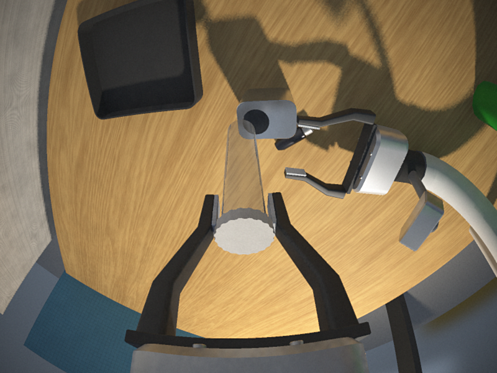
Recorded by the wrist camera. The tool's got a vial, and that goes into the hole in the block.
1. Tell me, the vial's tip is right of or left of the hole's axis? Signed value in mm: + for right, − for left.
-11.8
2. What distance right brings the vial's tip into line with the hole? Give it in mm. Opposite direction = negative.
+11.8
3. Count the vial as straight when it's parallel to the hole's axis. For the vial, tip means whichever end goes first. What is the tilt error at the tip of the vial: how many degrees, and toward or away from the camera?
3° toward the camera
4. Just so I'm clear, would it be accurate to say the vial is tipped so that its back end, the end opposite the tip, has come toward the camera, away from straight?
No
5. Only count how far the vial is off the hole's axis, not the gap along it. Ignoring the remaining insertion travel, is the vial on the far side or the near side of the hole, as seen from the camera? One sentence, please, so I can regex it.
It is on the far side.
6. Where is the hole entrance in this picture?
(255, 122)
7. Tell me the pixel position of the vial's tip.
(241, 131)
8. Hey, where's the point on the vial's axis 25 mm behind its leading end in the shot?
(241, 144)
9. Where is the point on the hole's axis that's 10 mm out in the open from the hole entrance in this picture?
(255, 125)
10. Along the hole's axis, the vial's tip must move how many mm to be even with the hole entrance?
Can't tell exactly at this size: roughly 12 to 38 mm. A closer look would settle it.
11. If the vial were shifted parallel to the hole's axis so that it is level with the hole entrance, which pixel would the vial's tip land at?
(243, 123)
